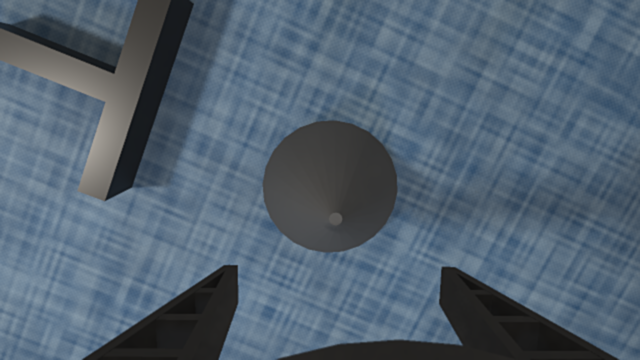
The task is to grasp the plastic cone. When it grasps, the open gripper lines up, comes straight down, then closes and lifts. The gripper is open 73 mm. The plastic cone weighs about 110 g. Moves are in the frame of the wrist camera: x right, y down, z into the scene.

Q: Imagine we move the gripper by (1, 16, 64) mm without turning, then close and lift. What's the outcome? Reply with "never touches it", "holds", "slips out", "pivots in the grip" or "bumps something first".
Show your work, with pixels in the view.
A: Open fingertips: (263, 286) and (407, 287)
Their height above the table: 46 mm
Way in: clear.
Between the pads: nothing. They close 20 mm to the side of it.
Answer: never touches it

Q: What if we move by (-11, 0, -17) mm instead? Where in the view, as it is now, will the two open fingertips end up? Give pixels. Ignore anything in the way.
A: (193, 296) and (419, 298)

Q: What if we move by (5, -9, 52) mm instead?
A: (268, 239) and (421, 240)
